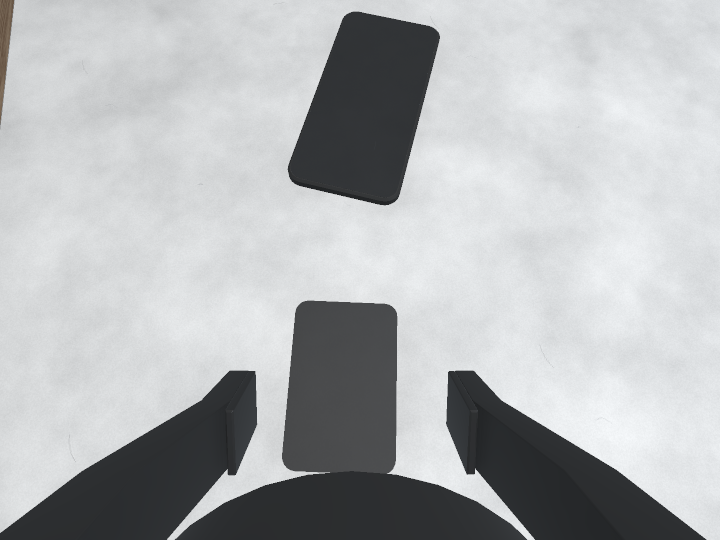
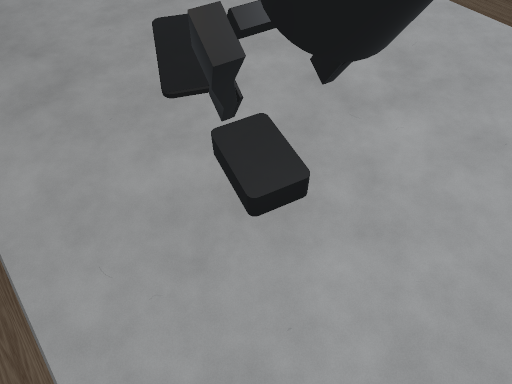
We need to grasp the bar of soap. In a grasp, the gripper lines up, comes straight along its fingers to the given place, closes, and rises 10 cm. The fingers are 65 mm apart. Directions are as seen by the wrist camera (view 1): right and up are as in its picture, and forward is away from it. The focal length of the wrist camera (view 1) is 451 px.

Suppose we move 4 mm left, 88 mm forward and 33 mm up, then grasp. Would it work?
No

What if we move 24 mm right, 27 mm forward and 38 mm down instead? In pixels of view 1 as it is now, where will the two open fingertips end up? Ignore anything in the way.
(332, 474) and (494, 474)

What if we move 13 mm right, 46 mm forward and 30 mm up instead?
(310, 300) and (457, 300)

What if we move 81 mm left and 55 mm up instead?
(20, 236) and (211, 237)

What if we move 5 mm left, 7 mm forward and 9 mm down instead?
(246, 415) and (428, 415)

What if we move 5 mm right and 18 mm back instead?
(260, 413) and (475, 413)

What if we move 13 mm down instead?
(256, 437) and (446, 437)
